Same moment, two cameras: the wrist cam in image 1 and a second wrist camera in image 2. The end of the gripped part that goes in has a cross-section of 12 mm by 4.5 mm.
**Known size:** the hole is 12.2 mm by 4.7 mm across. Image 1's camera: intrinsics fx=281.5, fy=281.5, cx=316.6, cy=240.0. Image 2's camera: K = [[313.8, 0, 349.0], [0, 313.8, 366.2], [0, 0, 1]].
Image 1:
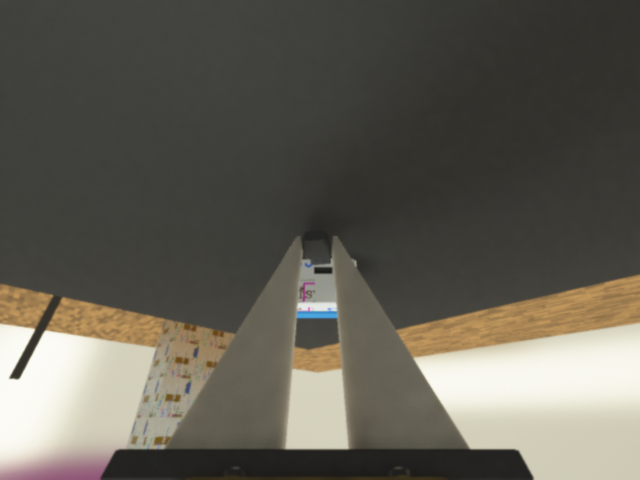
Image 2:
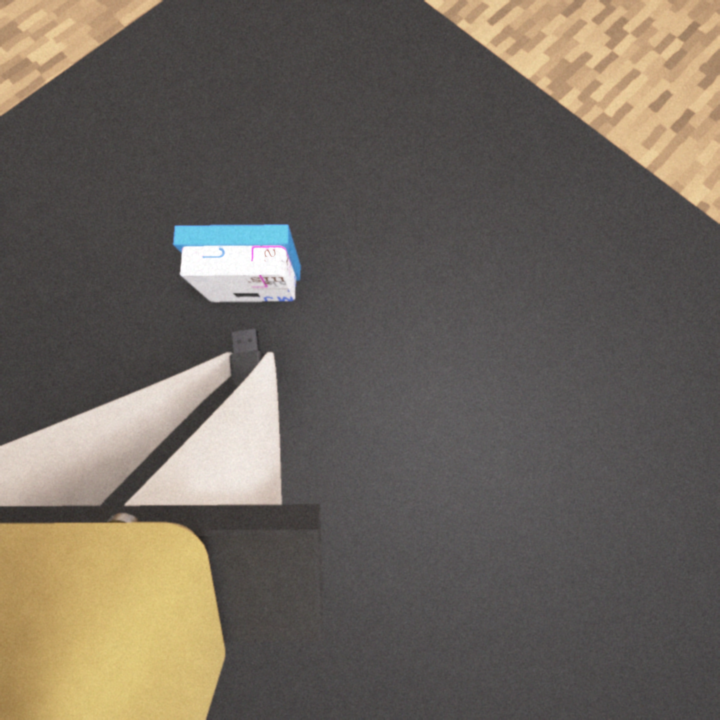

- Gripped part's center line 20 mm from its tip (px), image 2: (248, 369)
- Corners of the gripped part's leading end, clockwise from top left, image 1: (312, 259), (330, 257), (330, 264), (311, 265)
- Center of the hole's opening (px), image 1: (323, 270)
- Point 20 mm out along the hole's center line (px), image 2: (245, 331)
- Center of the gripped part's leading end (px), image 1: (321, 261)
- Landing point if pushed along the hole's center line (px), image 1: (321, 276)
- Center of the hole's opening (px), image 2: (246, 294)
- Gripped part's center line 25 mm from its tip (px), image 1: (315, 240)
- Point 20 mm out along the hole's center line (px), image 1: (323, 256)
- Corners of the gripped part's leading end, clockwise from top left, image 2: (231, 331), (255, 328), (257, 330), (234, 334)
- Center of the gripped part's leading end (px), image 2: (244, 331)

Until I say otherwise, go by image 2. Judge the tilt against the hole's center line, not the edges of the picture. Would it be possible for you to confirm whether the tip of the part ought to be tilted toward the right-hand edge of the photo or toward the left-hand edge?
It ought to be tilted toward the right-hand edge.

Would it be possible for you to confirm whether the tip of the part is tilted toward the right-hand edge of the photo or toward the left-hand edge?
It is tilted toward the left-hand edge.
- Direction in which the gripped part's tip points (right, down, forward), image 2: [-0.15, -0.97, 0.17]
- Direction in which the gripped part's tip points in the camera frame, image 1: [0.15, 0.54, 0.83]

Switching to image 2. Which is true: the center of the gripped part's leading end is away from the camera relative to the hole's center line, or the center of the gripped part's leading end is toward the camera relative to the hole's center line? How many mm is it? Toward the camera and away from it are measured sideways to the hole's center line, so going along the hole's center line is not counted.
Toward, 5 mm

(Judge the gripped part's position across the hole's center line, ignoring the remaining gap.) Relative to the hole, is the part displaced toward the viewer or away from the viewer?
Toward the viewer
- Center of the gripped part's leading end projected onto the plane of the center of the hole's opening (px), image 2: (246, 291)

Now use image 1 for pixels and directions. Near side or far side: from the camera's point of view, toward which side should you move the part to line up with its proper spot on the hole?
Far side
